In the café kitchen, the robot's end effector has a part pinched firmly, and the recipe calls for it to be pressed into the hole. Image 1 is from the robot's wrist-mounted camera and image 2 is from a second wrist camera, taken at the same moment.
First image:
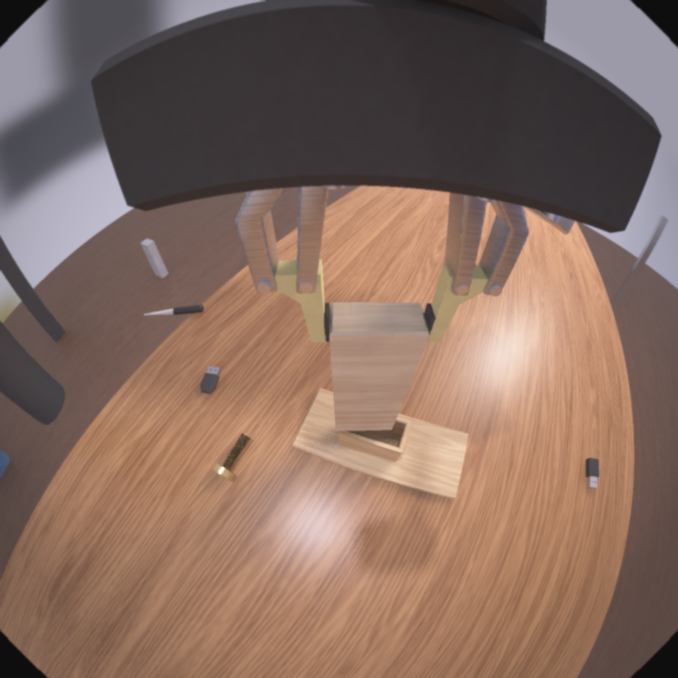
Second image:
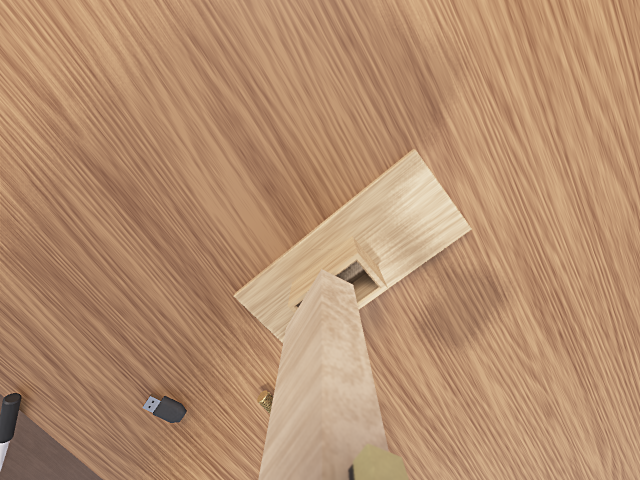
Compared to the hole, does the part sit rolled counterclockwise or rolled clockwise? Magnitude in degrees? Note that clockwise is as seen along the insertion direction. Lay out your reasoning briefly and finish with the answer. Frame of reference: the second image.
Across its tip, its midline runs from (305, 299) to (332, 312)
Matched to the hole, that would run from (308, 295) to (328, 316)
So it's rolled about 21° counterclockwise
Answer: counterclockwise, 21°
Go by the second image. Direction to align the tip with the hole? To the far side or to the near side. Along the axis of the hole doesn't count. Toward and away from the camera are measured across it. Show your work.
The second image: tip at (318, 305), hole at (337, 297)
The first image: tip at (363, 419), hole at (376, 426)
Let g be the gap along the axis, d the offset away from the second image's camera, and s the offset to the right in the second image
s ≈ -10.4 mm
In the second image it looks 3.6 mm out along the axis: 0.49 g + 0.87 d + 0.05 s = 3.6
In the first image it looks 3.0 mm out along the axis: 0.37 g - 0.72 d - 0.59 s = 3.0
Solving: g = 0.4 mm, d = 4.5 mm
Answer: near side
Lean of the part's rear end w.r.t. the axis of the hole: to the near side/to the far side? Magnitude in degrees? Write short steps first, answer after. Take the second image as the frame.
If it were straight, the part would be seen about 31° from end-on
It's seen about 31° from end-on
Its rear end leans 31 - 31 = 0°
Answer: 0°
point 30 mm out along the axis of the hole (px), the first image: (380, 410)
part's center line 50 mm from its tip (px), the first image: (368, 387)
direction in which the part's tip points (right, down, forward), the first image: [0.01, 0.63, 0.78]
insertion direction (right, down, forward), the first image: [0.01, 0.63, 0.78]
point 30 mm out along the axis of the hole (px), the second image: (340, 330)
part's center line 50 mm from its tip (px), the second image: (317, 371)
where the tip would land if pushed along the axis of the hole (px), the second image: (318, 305)
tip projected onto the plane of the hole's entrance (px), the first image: (363, 419)
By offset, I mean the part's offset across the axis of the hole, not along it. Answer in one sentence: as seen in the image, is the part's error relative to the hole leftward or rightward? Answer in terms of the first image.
Its error is leftward.
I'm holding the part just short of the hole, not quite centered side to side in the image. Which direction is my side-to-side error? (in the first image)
Leftward.
